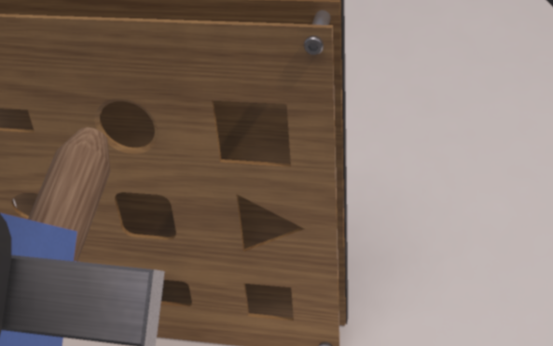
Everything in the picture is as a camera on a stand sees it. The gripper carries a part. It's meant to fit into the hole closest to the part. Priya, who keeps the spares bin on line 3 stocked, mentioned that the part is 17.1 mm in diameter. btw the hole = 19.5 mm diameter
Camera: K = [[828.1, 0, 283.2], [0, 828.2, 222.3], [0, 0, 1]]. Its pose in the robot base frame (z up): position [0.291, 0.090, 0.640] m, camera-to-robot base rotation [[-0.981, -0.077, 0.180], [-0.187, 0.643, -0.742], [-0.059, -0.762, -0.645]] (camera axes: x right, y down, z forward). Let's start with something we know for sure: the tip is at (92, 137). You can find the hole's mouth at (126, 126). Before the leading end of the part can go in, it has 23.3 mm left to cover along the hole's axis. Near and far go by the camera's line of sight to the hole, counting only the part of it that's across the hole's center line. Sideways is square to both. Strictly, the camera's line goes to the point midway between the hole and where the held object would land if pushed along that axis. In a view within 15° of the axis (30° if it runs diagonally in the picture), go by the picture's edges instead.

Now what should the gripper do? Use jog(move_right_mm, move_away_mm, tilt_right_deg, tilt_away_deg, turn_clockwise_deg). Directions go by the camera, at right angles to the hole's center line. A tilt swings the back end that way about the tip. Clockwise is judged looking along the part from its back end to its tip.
jog(7.3, 9.1, -8, -13, 0)
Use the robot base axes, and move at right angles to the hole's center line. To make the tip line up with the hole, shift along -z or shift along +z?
-z
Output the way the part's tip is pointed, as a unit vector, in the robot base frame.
[-0.01, -0.96, 0.27]
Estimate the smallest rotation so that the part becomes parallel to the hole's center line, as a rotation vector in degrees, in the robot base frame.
[15, 0, 1]
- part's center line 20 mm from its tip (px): (72, 188)
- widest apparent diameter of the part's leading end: 31 px
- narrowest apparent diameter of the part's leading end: 17 px
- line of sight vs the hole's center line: 40 deg
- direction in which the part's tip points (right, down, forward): [0.17, -0.82, 0.54]
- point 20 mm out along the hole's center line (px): (105, 161)
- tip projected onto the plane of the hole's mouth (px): (118, 97)
